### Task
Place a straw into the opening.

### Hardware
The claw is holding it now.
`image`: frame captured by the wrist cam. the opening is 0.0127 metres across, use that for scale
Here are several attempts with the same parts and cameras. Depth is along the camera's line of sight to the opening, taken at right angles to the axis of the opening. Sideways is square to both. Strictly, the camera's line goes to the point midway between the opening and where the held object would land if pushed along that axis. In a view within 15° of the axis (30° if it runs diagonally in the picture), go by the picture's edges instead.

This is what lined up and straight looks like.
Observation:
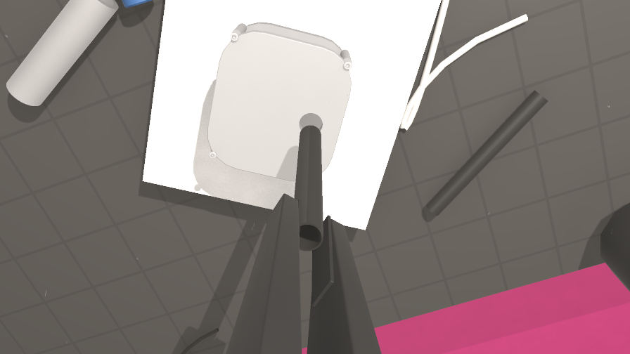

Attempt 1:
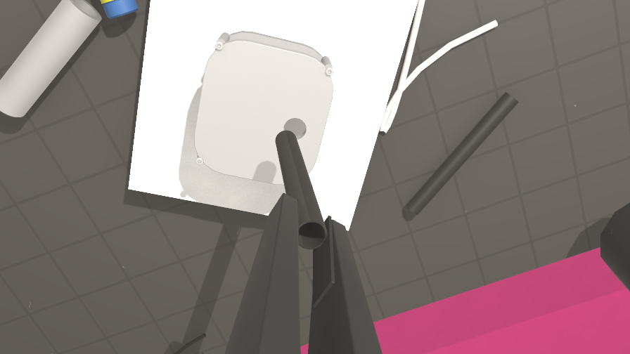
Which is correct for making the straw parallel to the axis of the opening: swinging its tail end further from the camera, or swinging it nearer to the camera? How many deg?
1° further

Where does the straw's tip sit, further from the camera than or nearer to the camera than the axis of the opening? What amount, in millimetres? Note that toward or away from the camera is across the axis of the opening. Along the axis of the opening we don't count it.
2.5 mm nearer

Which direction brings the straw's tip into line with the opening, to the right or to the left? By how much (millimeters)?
4.9 mm right

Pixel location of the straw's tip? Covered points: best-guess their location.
(286, 140)

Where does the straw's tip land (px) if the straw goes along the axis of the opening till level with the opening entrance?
(285, 124)

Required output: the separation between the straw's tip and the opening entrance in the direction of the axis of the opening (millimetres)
26.5

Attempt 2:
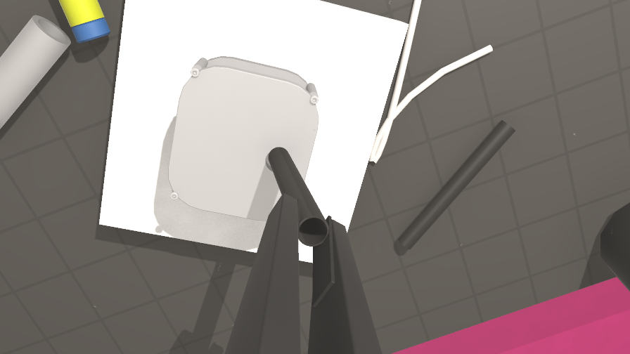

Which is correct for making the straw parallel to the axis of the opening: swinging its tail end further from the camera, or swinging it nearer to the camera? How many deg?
5° further

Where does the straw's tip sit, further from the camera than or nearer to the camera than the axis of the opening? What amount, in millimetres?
2.4 mm nearer

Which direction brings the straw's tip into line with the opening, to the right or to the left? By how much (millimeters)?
0.6 mm left

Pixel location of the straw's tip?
(278, 157)

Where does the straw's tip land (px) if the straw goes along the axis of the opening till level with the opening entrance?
(278, 156)

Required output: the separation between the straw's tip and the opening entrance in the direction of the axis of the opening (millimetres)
0.9

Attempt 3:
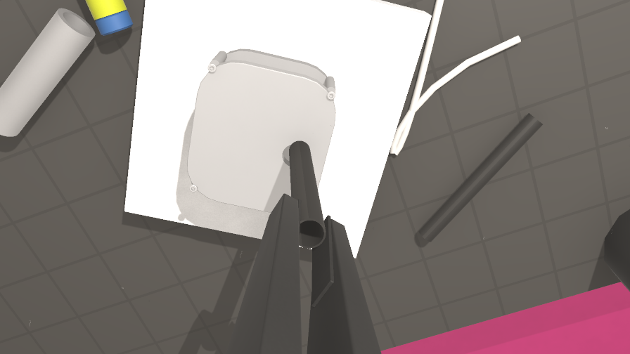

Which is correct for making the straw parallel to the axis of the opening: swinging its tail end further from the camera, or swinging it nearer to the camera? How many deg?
6° further

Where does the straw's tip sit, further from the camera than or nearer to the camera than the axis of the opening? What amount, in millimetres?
3.3 mm nearer

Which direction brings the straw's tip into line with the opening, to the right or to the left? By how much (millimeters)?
2.4 mm left

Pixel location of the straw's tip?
(299, 150)

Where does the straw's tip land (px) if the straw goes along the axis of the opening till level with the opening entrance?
(299, 150)

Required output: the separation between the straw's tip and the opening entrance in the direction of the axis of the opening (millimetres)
0.8

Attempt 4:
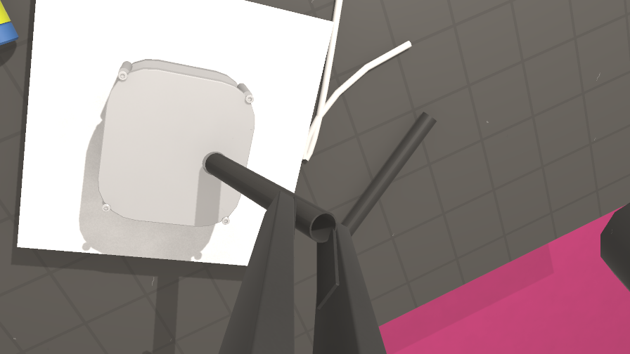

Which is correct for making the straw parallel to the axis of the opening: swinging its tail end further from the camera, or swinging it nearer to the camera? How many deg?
1° further

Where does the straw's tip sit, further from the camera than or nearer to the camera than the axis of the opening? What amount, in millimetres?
1.7 mm nearer

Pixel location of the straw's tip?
(215, 163)

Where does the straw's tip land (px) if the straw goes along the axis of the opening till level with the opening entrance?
(214, 160)

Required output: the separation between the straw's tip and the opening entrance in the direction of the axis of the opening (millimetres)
5.8

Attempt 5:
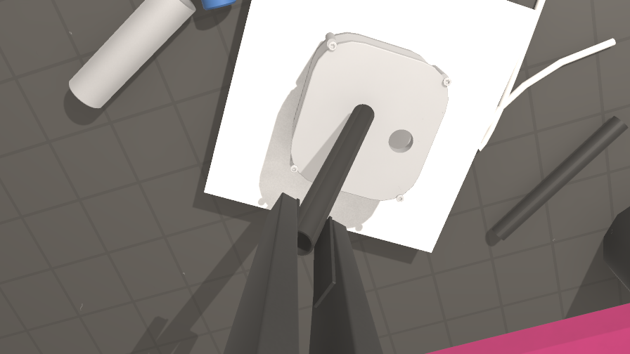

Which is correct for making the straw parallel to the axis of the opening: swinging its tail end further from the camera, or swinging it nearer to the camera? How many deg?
2° nearer

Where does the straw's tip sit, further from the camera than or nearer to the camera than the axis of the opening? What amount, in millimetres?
23.3 mm nearer

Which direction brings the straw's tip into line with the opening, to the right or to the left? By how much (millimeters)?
11.5 mm right

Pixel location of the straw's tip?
(363, 114)

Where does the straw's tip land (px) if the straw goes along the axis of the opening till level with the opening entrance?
(362, 110)

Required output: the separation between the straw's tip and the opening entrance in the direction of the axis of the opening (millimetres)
6.3
